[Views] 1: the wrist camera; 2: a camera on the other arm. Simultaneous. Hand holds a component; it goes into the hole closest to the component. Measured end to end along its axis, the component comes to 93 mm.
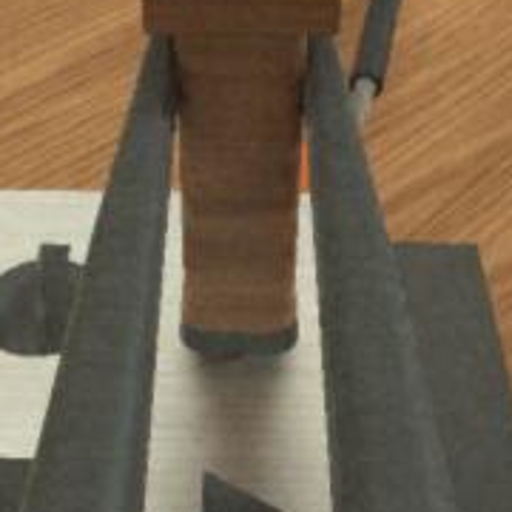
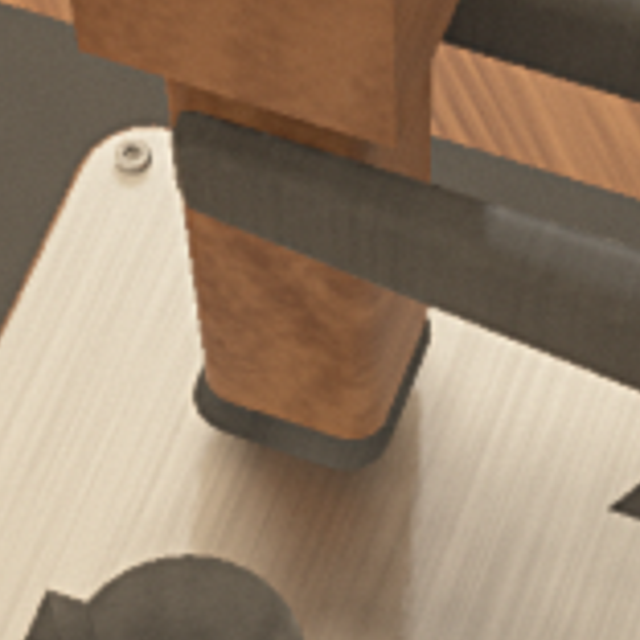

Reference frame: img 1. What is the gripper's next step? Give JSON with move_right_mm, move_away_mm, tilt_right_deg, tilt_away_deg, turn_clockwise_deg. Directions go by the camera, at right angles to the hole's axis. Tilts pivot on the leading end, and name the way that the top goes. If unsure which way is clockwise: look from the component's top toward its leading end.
{"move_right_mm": 0.0, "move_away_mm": 0.6, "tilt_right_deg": 0, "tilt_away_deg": 0, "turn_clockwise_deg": 0}
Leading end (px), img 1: (239, 289)
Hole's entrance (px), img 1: (239, 308)
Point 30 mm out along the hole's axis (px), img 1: (239, 186)
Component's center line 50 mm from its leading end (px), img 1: (240, 66)
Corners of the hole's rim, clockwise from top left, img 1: (183, 265), (295, 266), (299, 354), (177, 353)
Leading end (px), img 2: (317, 339)
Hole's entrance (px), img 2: (313, 363)
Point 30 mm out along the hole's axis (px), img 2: (304, 218)
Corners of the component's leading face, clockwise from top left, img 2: (263, 235), (437, 290), (373, 448), (194, 390)
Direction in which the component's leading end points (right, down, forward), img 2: [0.00, 0.42, 0.91]
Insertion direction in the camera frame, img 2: [0.00, 0.42, 0.91]
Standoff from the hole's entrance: 5.5 mm
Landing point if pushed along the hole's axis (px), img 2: (318, 364)
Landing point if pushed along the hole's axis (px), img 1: (239, 310)
